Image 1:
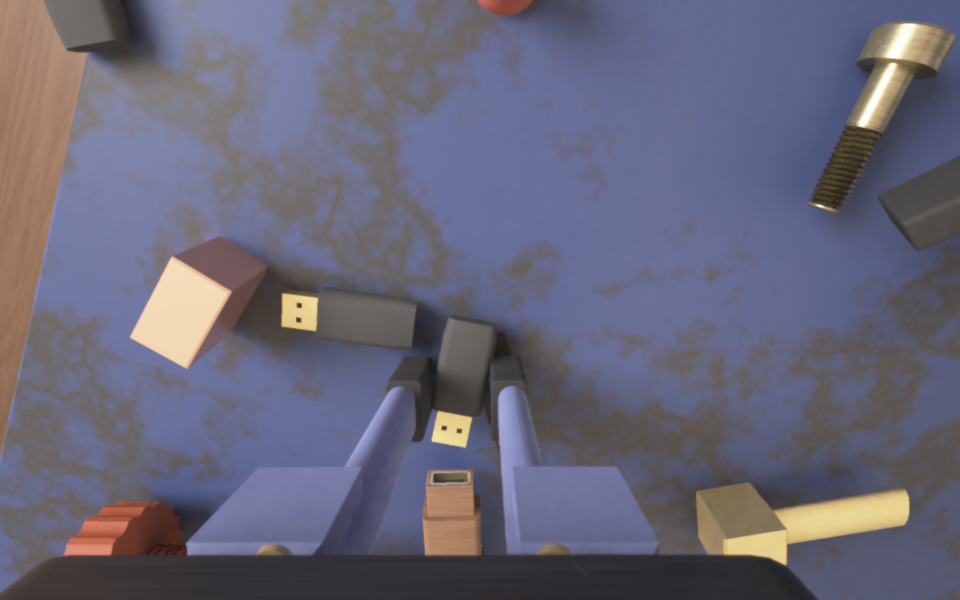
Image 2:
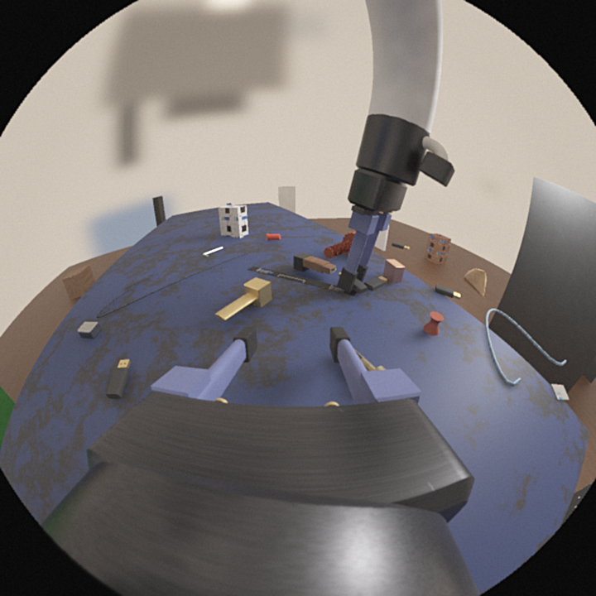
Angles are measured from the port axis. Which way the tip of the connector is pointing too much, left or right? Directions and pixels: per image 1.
It points too much to the left.
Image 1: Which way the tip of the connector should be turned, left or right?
It should be turned to the right.
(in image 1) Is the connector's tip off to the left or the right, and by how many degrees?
The left, 13°
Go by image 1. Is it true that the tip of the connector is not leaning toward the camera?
No
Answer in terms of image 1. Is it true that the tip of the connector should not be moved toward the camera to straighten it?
Yes
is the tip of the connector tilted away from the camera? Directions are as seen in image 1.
no
